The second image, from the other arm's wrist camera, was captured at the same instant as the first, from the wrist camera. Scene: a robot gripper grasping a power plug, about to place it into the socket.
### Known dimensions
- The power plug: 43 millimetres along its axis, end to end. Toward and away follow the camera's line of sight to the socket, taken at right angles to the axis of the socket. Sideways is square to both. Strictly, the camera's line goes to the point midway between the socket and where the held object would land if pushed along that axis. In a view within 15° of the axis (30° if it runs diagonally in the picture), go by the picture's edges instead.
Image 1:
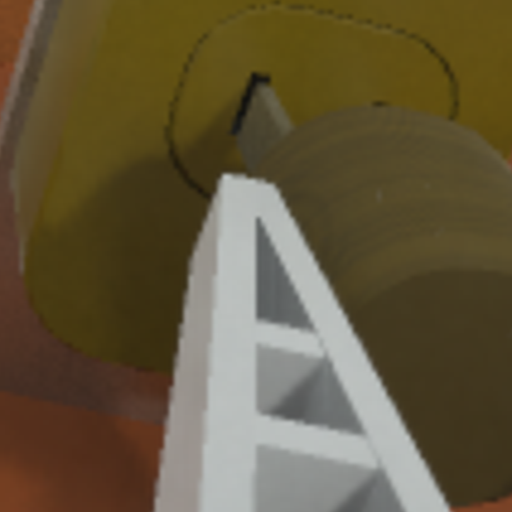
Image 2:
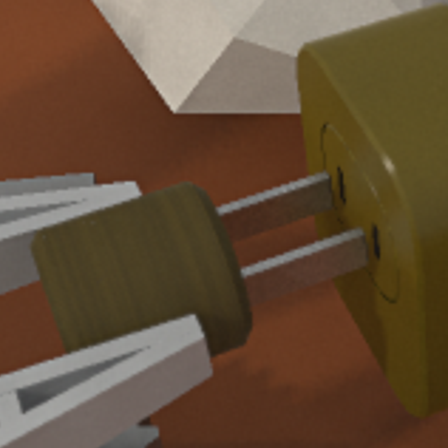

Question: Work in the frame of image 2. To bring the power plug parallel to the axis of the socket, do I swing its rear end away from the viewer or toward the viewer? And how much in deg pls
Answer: 0 deg
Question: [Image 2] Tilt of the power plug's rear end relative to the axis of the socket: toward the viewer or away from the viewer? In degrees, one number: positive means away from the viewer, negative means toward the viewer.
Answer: 0
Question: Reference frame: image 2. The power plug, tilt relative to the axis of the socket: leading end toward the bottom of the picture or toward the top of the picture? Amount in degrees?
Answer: 0 deg
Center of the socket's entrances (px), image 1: (311, 120)
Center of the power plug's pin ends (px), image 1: (315, 127)
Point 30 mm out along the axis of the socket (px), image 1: (401, 282)
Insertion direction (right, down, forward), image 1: [-0.01, -0.37, 0.93]
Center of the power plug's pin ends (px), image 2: (348, 216)
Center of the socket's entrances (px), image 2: (358, 213)
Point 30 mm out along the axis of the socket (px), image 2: (157, 282)
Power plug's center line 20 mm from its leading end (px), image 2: (215, 262)
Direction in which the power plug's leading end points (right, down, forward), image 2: [0.90, -0.32, 0.28]
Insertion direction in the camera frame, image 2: [0.90, -0.32, 0.28]
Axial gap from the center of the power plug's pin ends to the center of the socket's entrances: 2 mm
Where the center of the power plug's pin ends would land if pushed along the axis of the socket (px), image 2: (358, 213)
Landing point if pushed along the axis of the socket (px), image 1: (311, 120)
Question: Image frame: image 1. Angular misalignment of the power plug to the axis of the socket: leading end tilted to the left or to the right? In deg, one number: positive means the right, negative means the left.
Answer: 0
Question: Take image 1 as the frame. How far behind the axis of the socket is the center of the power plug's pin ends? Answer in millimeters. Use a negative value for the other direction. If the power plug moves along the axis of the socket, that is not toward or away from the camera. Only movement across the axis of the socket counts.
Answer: 0
